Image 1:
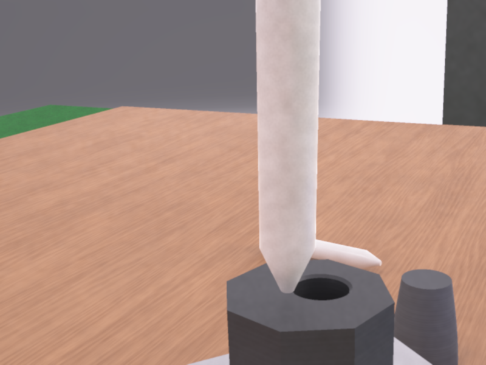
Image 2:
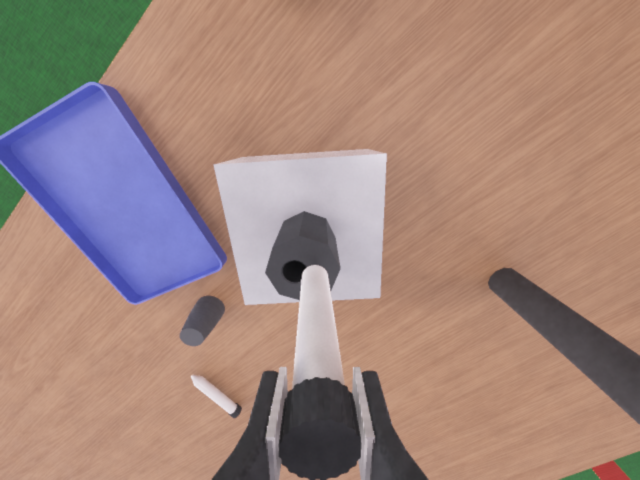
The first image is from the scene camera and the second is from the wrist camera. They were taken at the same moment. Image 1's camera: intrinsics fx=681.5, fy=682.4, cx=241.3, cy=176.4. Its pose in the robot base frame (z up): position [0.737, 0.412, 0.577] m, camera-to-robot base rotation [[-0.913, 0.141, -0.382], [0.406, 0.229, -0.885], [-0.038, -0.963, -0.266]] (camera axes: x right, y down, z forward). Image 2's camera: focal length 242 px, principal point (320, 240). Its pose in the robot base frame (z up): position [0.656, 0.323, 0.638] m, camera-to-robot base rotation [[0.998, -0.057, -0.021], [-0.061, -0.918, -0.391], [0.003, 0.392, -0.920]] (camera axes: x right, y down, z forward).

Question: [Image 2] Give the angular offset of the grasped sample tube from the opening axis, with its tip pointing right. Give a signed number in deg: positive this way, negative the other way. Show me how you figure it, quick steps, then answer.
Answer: Tip at (314, 268)
50 mm back along its center line: (315, 305)
If it were straight, that would be at (313, 315)
The difference has a component of 1.5 px right
At about 1.89 px/mm, that's 1.5 / 1.89 = 0.8 mm
Its back end leans asin(0.8 / 50) = 1° that way, so its tip points left
=> -1

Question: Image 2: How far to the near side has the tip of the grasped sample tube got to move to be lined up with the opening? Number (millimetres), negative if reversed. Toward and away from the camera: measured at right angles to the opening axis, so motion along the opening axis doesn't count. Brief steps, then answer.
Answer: Image 2: tip at (314, 268), opening at (294, 272)
Image 1: tip at (287, 289), opening at (320, 286)
Let g be the gap along the axis, d the offset away from image 2's camera, and s the offset to the right in image 2
s ≈ 14.1 mm
In image 2 it looks -5.3 mm out along the axis: 0.52 g + 0.85 d - 0.06 s = -5.3
In image 1 it looks -1.1 mm out along the axis: 0.91 g + 0.39 d - 0.14 s = -1.1
Solving: g = 4.3 mm, d = -7.9 mm
=> -7.9

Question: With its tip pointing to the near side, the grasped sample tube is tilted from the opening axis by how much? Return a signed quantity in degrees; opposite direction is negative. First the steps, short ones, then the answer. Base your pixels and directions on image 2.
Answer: If it were straight, the grasped sample tube would be seen about 30° from end-on
It's seen about 23° from end-on
Its back end leans 30 - 23 = 7° to the near side, so its tip points to the far side
=> -7
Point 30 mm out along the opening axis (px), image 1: (320, 200)
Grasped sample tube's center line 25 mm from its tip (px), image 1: (287, 218)
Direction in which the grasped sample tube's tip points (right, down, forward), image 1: [0.02, 0.92, 0.39]
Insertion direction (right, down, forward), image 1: [0.04, 0.96, 0.27]
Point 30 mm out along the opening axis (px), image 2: (290, 296)
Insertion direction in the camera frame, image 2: [0.00, -0.39, 0.92]
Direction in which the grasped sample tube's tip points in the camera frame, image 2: [-0.03, -0.28, 0.96]
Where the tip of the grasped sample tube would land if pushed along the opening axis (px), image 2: (314, 265)
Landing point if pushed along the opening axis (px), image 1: (287, 302)

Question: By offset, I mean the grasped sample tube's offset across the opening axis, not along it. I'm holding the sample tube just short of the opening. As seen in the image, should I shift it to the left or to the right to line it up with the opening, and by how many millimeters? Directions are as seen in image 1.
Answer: To the right, 10.9 mm
